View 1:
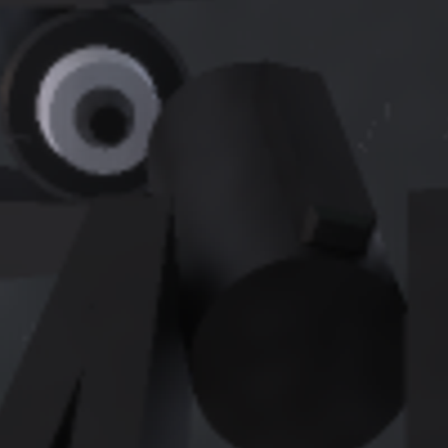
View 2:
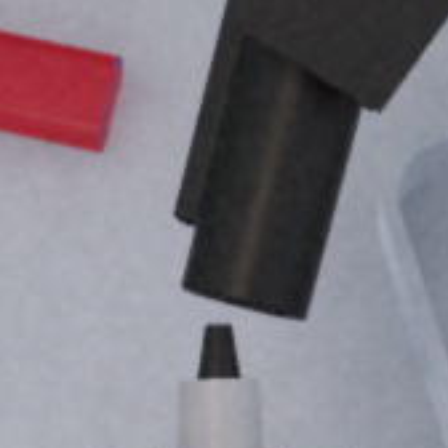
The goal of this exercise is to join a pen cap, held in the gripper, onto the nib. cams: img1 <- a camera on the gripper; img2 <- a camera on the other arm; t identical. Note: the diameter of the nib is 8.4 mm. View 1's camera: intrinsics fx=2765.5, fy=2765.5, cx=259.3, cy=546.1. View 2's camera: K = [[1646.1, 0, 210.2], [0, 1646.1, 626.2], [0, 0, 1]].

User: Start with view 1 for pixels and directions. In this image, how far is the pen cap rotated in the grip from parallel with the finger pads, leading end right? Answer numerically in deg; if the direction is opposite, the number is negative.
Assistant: -10
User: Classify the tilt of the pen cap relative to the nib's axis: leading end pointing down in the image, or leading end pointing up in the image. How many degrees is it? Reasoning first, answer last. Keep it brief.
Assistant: Leading end at (243, 154)
30 mm back along its center line: (300, 349)
If it were straight, that would be at (302, 212)
The difference has a component of 140.5 px down in the image
At about 17.86 px/mm, that's 140.5 / 17.86 = 7.9 mm
Its rear end leans asin(7.9 / 30) = 15° that way, so its leading end points up in the image
Answer: 15° up
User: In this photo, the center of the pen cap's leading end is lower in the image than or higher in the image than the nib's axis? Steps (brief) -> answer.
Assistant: Leading end at (243, 154), nib at (108, 124)
Gap along the axis ≈ 2.2 mm
Pushed straight on, it lands at (239, 151)
Its miss has a component of 27.9 px down in the image
Scale that way ≈ 15.23 px/mm
Offset = 27.9 / 15.23 = 1.8 mm
Answer: Lower
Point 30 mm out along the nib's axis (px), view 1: (142, 176)
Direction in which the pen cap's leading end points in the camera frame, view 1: [-0.11, -0.49, 0.87]
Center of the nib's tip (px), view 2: (218, 324)
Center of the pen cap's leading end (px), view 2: (242, 305)
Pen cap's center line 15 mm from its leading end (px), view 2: (282, 153)
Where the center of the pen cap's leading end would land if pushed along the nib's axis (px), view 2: (243, 328)
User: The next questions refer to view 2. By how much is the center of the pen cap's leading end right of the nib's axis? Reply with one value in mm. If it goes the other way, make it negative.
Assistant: 2.4
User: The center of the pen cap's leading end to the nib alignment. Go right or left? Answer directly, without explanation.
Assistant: Left
